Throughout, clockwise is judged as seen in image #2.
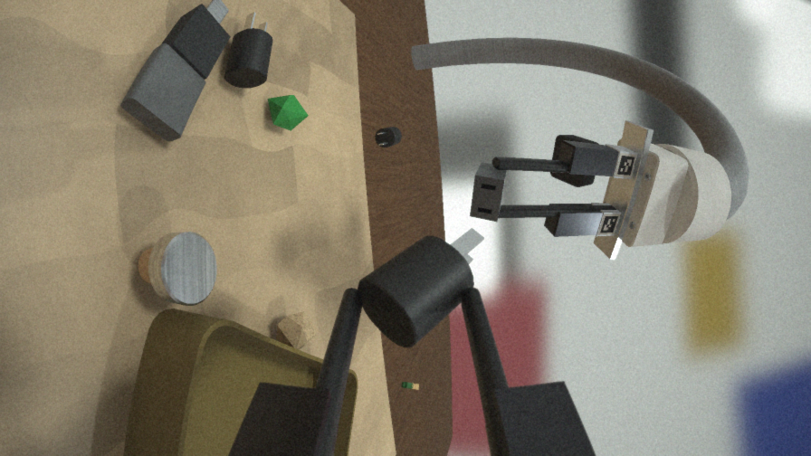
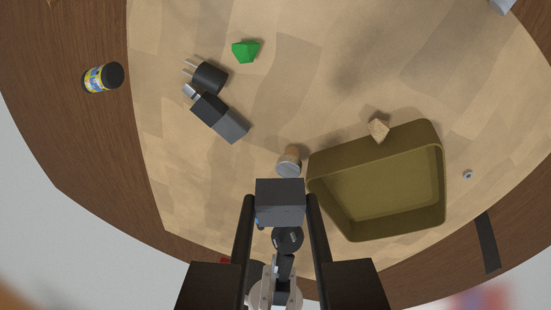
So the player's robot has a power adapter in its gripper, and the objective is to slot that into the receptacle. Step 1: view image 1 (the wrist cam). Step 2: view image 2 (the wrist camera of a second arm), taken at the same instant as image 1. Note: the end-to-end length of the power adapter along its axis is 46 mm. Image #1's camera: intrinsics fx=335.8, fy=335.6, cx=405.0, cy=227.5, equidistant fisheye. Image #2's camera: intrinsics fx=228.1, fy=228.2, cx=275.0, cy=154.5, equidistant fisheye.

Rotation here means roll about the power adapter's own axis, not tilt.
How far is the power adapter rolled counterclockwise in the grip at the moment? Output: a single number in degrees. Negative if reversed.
15.2

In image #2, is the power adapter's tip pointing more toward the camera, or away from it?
Toward

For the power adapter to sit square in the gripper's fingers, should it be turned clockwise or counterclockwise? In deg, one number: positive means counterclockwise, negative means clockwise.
-15.2
